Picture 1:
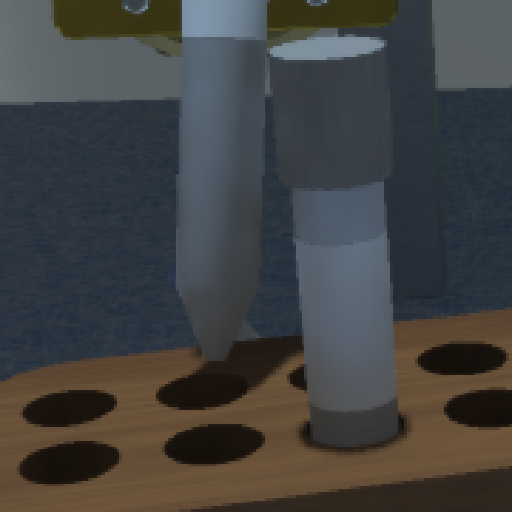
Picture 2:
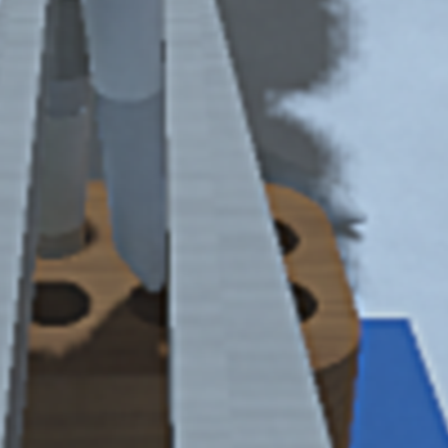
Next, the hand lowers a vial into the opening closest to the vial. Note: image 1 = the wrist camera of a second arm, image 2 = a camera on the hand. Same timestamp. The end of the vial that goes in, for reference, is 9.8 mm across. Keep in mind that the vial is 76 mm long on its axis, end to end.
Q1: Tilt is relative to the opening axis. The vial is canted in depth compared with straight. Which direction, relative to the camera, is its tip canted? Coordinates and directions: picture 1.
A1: Toward the camera
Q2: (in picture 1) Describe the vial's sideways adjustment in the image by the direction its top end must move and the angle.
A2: Left, 7°
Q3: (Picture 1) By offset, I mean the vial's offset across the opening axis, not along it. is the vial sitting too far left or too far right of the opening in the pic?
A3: too far right
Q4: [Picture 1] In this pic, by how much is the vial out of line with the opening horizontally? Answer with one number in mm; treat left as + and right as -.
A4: -1.8 mm
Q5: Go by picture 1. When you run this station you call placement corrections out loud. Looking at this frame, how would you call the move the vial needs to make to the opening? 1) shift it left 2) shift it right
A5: 1
